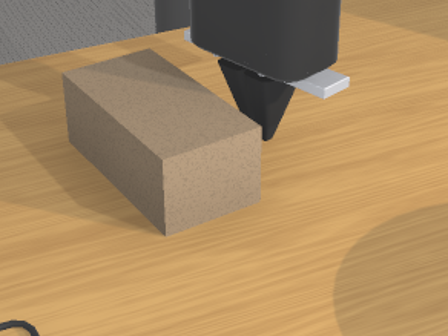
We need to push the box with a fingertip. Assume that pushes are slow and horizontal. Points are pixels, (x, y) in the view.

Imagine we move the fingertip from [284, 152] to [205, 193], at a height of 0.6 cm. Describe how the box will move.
It slides, and turns clockwise by about 30° (seen from above).

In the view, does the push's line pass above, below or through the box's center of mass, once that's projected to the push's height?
Below it

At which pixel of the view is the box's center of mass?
[157, 134]

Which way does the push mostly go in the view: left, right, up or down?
left
